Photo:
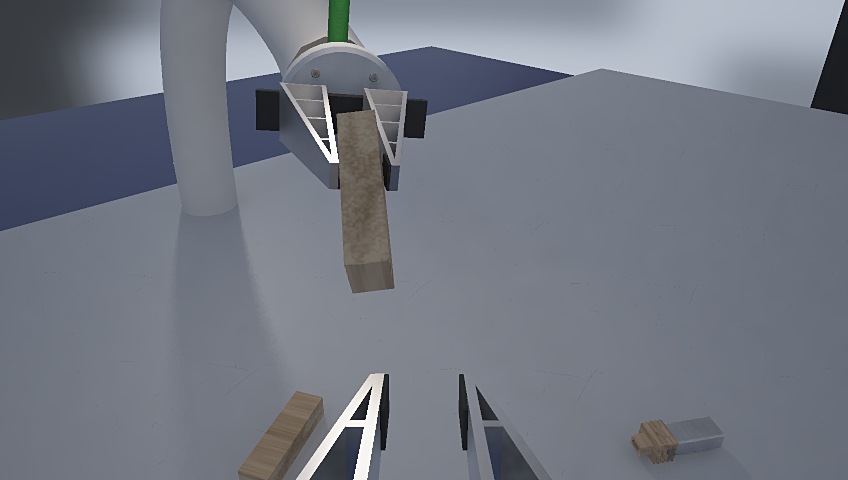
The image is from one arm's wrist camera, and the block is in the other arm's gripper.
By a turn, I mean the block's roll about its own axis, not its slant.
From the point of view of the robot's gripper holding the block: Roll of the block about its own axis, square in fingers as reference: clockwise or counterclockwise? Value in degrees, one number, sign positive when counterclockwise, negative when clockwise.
-14
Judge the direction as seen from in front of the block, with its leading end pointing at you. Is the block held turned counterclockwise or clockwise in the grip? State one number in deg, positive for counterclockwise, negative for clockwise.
+14
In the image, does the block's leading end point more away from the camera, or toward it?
toward
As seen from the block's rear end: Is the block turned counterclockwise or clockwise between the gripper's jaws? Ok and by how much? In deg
clockwise, 14°
